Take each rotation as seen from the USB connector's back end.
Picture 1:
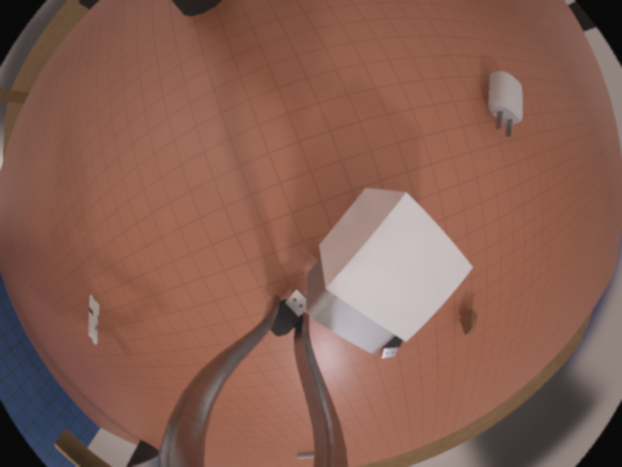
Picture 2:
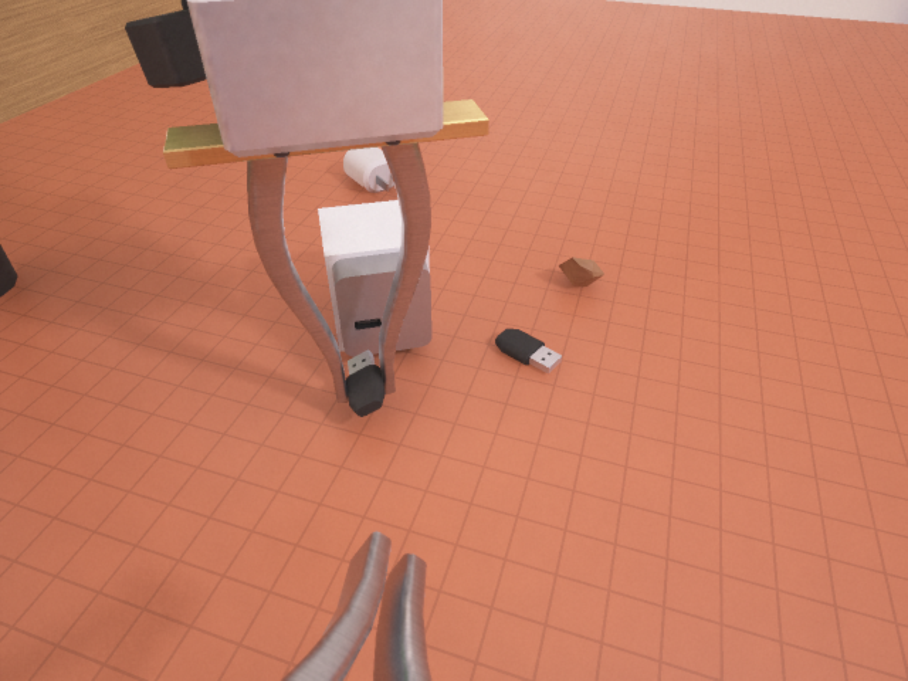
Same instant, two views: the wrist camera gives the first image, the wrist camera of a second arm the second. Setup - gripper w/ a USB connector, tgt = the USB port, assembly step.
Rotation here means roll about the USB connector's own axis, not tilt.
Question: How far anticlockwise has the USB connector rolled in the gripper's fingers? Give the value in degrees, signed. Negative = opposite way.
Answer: 26
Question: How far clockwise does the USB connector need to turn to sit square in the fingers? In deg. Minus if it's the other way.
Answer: 26
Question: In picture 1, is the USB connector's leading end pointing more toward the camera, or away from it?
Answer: toward
